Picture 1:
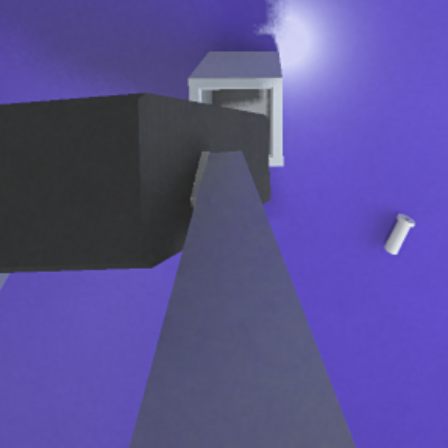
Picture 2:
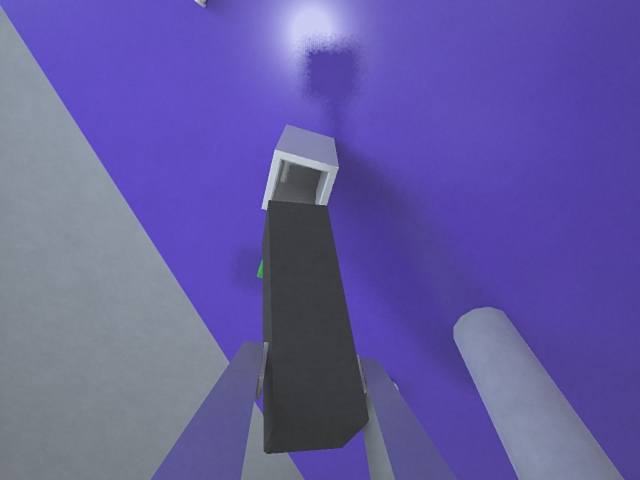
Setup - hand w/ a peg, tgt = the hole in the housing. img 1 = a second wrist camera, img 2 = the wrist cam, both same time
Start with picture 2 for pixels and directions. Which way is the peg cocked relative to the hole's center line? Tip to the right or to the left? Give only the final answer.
left
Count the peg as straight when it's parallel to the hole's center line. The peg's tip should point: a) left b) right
b
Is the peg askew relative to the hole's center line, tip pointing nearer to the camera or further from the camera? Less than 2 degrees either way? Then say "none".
nearer
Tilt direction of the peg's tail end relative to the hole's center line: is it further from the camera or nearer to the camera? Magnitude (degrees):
17.9 degrees further
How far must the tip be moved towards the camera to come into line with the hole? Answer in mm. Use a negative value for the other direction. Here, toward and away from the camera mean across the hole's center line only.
0.4
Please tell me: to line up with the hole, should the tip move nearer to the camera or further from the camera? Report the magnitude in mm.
0.4 mm nearer
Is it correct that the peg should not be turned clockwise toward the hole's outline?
No
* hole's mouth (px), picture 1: x=236, y=123
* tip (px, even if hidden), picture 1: x=228, y=159
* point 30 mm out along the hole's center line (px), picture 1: x=232, y=143
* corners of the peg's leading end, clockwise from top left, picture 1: x=190, y=123, x=264, y=118, x=268, y=196, x=193, y=199
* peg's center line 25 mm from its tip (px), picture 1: x=206, y=162
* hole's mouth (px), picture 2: x=298, y=188
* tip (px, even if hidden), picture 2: x=293, y=222
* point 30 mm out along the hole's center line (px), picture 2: x=296, y=206
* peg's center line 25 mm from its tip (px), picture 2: x=296, y=259
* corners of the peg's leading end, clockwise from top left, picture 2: x=270, y=200, x=324, y=205, x=313, y=241, x=264, y=238
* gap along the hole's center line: 50.4 mm
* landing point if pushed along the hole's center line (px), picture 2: x=298, y=189
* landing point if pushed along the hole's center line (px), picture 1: x=236, y=122
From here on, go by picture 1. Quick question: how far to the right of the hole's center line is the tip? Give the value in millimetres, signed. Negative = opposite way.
0.1
